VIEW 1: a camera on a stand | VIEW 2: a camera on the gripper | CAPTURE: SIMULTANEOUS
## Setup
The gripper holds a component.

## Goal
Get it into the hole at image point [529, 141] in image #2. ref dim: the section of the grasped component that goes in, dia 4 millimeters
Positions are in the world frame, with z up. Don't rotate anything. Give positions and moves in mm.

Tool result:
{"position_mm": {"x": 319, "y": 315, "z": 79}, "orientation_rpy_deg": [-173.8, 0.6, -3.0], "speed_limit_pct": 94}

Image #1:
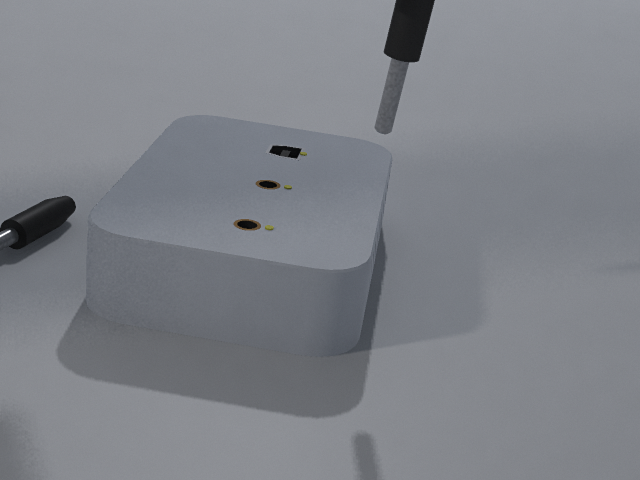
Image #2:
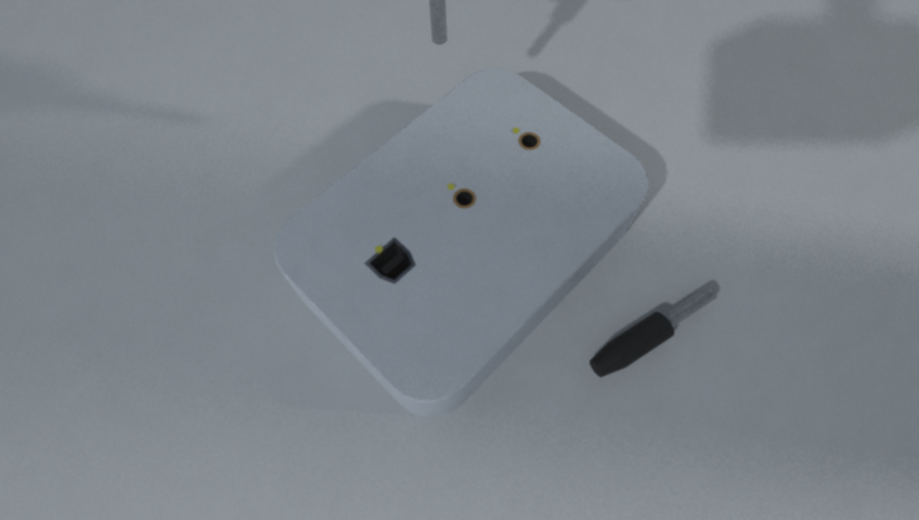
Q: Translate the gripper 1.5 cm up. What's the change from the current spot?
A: {"x": 0, "y": 0, "z": 15}

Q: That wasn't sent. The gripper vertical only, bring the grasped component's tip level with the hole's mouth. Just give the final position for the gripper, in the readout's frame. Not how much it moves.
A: {"x": 319, "y": 315, "z": 55}
